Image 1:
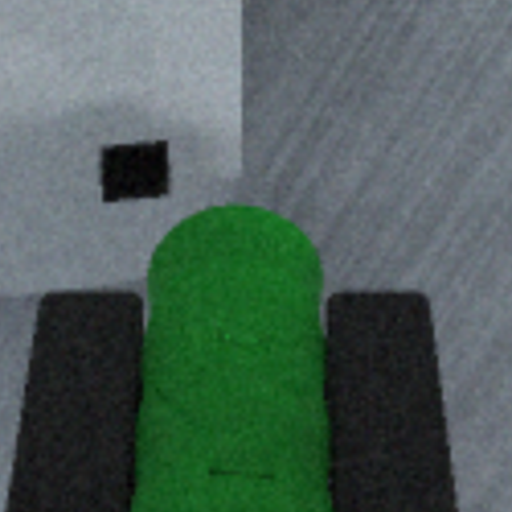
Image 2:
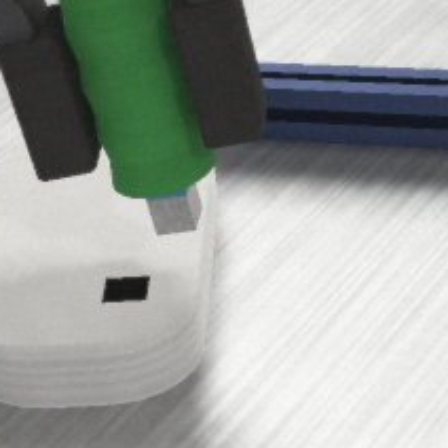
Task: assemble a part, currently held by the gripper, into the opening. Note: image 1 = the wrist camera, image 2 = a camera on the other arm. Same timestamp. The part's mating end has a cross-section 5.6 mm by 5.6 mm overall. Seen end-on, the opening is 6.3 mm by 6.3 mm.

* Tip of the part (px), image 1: x=236, y=203
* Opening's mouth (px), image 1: x=135, y=171
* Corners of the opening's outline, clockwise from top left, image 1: x=99, y=146, x=168, y=140, x=169, y=196, x=102, y=203
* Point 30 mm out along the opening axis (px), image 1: x=161, y=467
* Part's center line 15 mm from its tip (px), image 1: x=234, y=348
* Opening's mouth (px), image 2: x=126, y=289
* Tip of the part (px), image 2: x=180, y=222
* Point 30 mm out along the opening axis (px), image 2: x=95, y=93
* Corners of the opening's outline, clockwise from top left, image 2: x=106, y=278, x=150, y=275, x=146, y=300, x=101, y=302
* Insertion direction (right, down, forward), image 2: [0.10, 0.84, 0.53]
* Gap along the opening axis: 8.3 mm
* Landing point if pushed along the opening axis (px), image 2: x=187, y=274
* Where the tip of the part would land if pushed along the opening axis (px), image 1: x=224, y=136
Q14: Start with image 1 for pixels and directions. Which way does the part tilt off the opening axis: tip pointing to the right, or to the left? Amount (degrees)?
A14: 8° right
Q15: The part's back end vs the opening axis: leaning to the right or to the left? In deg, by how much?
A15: 8° left
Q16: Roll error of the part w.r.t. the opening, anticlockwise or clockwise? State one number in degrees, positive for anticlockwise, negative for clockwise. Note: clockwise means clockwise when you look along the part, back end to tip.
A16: -6
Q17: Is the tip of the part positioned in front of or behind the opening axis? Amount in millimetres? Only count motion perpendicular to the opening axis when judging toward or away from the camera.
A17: 2.2 mm in front
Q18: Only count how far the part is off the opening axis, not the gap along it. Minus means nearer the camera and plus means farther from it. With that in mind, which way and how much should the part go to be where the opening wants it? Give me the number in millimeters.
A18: +2.2 mm
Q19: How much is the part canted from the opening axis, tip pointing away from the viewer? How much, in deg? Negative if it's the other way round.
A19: +1
